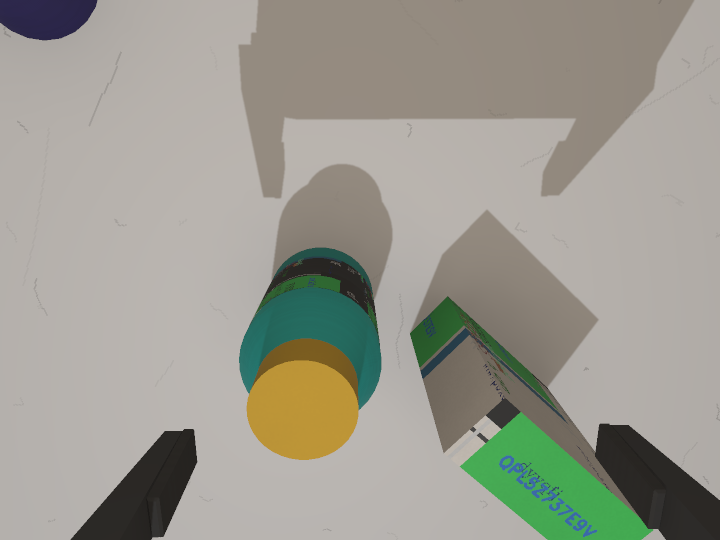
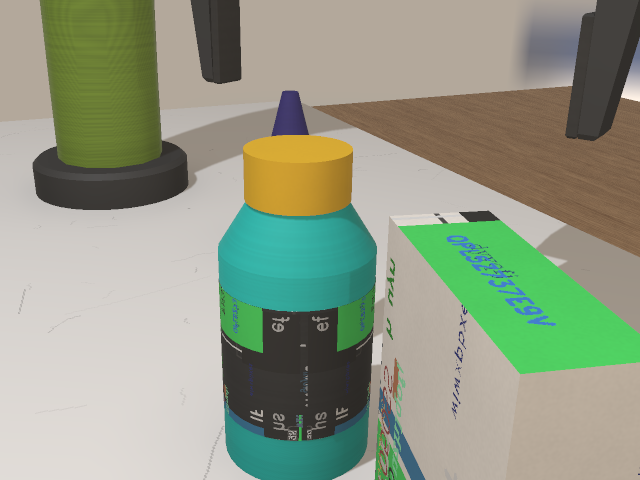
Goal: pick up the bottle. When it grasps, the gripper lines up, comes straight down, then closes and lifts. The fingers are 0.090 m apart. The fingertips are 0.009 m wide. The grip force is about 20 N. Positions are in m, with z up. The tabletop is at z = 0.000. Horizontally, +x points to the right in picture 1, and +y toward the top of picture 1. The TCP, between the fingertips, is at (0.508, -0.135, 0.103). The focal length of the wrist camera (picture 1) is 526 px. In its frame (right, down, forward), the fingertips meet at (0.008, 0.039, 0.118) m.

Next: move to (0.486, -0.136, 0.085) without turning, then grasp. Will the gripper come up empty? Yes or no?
No

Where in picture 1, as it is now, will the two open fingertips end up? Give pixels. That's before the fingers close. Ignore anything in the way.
(129, 407) and (479, 402)

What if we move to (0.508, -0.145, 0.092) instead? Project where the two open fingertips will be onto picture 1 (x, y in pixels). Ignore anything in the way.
(212, 455) and (571, 450)

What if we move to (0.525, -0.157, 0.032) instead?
(302, 384) and (547, 381)

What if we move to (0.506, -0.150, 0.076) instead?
(218, 435) and (537, 430)

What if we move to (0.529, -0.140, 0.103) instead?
(287, 464) and (680, 459)

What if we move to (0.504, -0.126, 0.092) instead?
(185, 384) and (559, 380)

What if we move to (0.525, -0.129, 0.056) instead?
(290, 338) and (581, 334)
